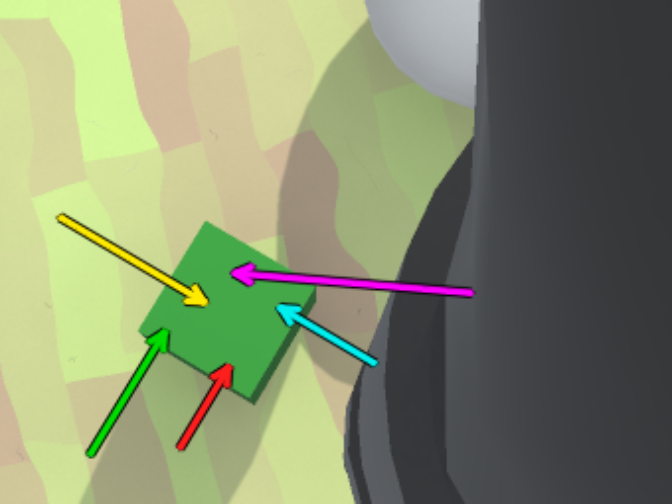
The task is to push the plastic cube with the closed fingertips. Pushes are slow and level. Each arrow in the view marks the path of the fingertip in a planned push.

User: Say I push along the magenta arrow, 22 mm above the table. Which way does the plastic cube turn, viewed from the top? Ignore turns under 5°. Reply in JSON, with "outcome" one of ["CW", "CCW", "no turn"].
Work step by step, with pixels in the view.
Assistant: The push goes from (470, 292) to (235, 273).
In the view, it goes mostly left.
The center of mass is at (230, 315). Projected to the push's height, it's at (228, 311).
The push's line passes above the center of mass.
Pushing left, above the center of mass, turns it counterclockwise.
Answer: {"outcome": "CCW"}
